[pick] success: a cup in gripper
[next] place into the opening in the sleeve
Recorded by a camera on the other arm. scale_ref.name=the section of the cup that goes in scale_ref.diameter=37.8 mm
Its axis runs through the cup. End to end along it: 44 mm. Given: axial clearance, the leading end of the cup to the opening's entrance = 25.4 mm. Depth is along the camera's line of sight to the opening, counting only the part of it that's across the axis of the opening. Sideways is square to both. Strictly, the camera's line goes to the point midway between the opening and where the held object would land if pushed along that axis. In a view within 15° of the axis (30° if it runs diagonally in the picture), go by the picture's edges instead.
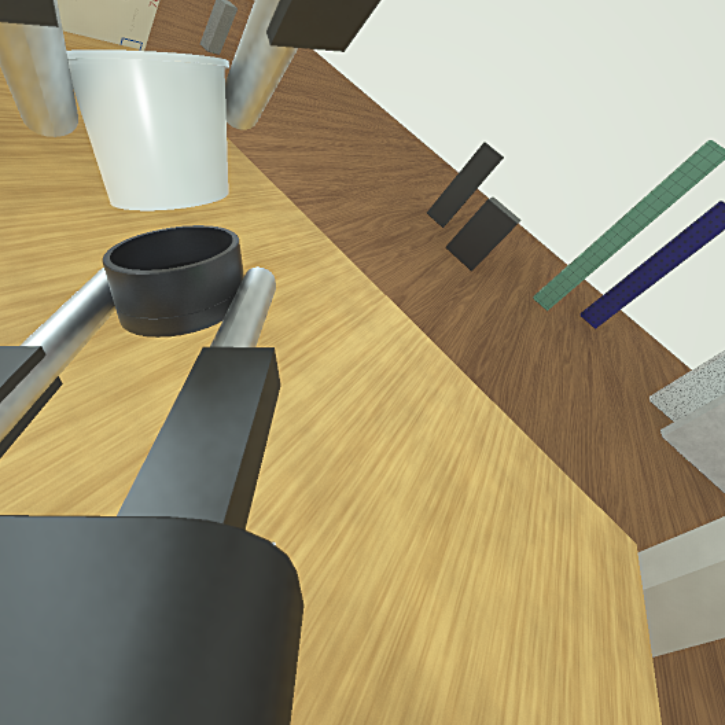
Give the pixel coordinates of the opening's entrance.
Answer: [174, 245]
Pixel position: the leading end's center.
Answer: [172, 196]
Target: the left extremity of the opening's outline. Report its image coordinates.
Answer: [109, 256]
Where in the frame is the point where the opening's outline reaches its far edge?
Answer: [171, 228]
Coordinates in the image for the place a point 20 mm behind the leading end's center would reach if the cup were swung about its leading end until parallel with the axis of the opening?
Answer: [161, 138]
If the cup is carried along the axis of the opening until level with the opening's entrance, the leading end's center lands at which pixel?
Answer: [185, 261]
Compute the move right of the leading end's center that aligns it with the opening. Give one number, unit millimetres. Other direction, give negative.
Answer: -2.7
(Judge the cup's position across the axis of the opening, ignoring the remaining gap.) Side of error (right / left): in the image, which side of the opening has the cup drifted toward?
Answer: Right
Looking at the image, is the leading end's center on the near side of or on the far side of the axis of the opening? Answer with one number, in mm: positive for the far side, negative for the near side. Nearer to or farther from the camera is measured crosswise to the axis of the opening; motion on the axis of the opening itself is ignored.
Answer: -18.8
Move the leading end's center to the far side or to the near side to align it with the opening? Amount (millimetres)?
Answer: 18.8 mm to the far side
